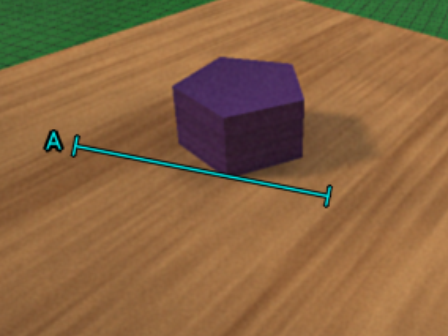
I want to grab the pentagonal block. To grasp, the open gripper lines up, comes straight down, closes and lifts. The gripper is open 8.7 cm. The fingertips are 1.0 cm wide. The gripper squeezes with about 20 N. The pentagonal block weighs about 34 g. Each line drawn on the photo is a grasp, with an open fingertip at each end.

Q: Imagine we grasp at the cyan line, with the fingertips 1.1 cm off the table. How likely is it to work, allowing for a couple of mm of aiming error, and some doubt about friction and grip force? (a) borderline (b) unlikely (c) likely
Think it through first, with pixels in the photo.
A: Open fingertips: (75, 146) and (328, 196)
Way in: clear.
Between the pads: nothing. They close 0.6 cm to the side of it.
Answer: b
